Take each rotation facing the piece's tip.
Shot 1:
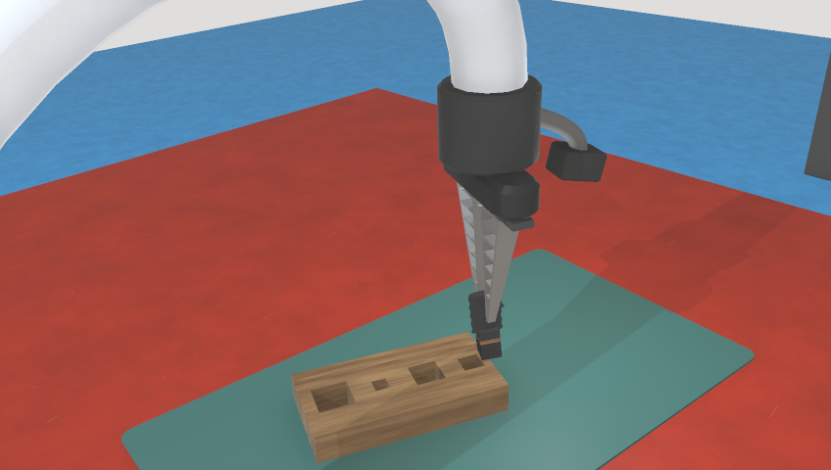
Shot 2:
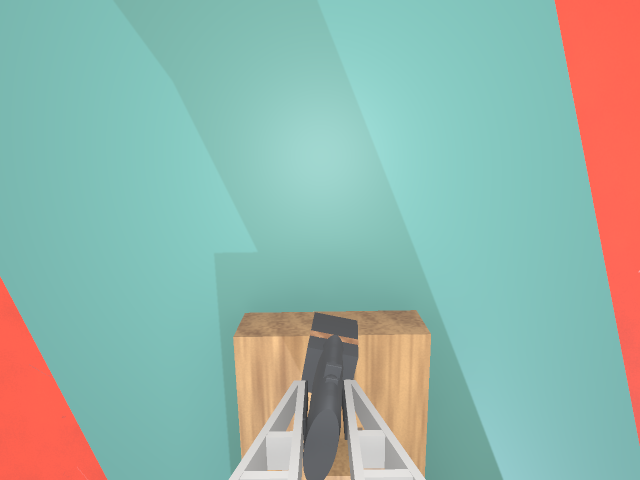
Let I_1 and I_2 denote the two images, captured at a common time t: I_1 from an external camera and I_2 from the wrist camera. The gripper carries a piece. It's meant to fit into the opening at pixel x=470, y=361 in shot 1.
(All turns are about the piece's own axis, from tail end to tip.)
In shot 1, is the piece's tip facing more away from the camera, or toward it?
Away
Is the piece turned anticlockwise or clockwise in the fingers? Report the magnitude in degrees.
11° anticlockwise
